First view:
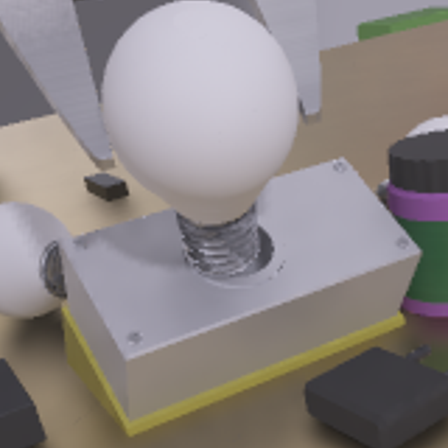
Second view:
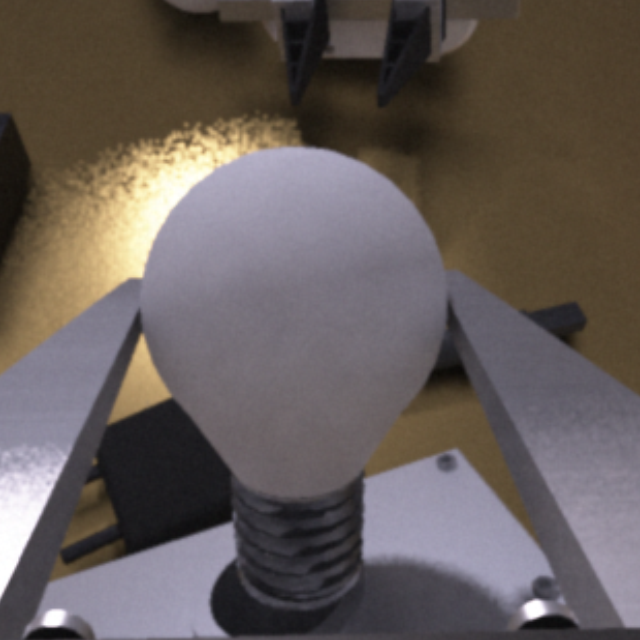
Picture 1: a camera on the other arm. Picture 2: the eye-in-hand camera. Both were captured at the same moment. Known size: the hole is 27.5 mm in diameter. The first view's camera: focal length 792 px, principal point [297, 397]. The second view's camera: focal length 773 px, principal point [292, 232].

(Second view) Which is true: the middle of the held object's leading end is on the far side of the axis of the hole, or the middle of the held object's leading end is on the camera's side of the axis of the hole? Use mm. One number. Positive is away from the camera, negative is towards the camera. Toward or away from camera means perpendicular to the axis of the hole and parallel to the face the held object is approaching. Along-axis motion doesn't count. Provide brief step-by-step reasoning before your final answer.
The second view: leading end at [299, 565], hole at [277, 587]
The first view: leading end at [222, 248], hole at [234, 245]
Let g be the gap along the axis, d the offset away from the second view's camera, and s the offset to the right in the second view
s ≈ 5.3 mm
In the second view it looks 2.6 mm out along the axis: 0.75 g + 0.66 d - 0.01 s = 2.6
In the first view it looks -1.4 mm out along the axis: 0.69 g - 0.63 d - 0.35 s = -1.4
Solving: g = 2.1 mm, d = 1.6 mm
=> 1.6

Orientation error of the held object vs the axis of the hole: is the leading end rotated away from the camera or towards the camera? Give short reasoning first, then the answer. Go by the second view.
If it were straight, the held object would be seen about 49° from end-on
It's seen about 48° from end-on
Its rear end leans 49 - 48 = 1° towards the camera, so its leading end points away from the camera
=> away

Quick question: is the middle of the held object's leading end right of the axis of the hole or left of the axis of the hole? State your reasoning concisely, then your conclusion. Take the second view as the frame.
Leading end at [299, 565], hole at [277, 587]
Gap along the axis ≈ 2.1 mm
Pushed straight in, it lands at [301, 574]
Its miss has a component of 26.6 px right
Scale that way ≈ 5.03 px/mm
Offset = 26.6 / 5.03 = 5.3 mm
=> right

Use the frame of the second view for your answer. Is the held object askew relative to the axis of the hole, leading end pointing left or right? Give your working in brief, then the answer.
Leading end at [299, 565]
50 mm back along its center line: [294, 339]
If it were straight, that would be at [247, 343]
The difference has a component of 46.4 px right
At about 5.54 px/mm, that's 46.4 / 5.54 = 8.4 mm
Its rear end leans asin(8.4 / 50) = 10° that way, so its leading end points left
=> left
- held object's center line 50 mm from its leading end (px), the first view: [204, 130]
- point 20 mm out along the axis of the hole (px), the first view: [239, 202]
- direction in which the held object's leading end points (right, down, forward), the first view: [0.02, 0.50, 0.86]
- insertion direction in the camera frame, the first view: [-0.15, 0.54, 0.83]
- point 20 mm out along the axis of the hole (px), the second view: [256, 503]
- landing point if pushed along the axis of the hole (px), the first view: [221, 252]

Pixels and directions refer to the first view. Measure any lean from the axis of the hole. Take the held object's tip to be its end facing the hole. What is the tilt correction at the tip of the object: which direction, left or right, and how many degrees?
Left, 9°

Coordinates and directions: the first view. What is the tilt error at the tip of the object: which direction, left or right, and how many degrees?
Right, 9°
